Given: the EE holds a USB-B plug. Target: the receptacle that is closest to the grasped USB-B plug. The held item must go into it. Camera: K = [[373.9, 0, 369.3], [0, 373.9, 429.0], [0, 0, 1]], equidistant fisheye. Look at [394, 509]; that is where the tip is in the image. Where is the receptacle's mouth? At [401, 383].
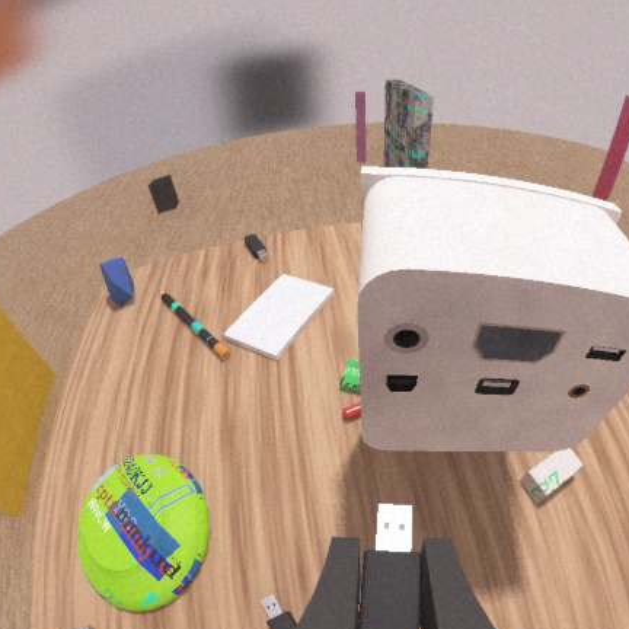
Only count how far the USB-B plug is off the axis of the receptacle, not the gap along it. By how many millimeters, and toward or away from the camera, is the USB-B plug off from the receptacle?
2.3 mm away from the camera.
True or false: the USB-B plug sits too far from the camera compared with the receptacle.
True
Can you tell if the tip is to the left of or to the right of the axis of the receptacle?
Left
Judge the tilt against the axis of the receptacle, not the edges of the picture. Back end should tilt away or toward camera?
away
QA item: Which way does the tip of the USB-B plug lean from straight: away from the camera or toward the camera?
The tip leans 4.8° away from the camera.
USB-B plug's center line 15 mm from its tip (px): [391, 568]
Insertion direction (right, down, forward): [0.02, -0.87, 0.49]
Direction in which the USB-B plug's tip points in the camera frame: [0.07, -0.83, 0.55]
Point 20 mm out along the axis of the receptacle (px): [403, 445]
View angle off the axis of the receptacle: 53.9°
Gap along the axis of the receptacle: 36.6 mm
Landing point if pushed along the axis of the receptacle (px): [393, 388]
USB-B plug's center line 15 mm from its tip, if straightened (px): [394, 569]
